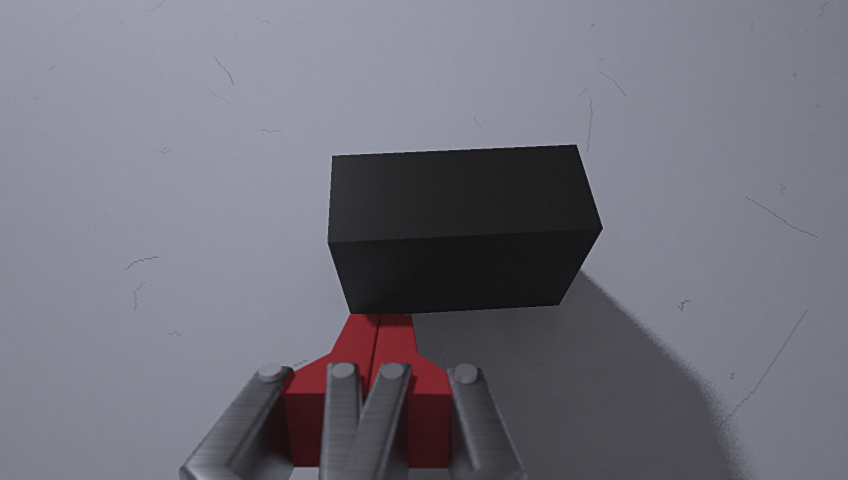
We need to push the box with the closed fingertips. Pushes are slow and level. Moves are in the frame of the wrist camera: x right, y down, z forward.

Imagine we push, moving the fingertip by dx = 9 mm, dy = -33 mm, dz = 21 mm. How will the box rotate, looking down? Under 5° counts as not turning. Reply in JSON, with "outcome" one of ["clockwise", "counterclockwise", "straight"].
{"outcome": "clockwise"}

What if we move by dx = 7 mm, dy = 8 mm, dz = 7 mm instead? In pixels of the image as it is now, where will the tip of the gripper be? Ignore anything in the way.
[408, 370]

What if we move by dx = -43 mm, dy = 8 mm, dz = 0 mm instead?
[223, 377]
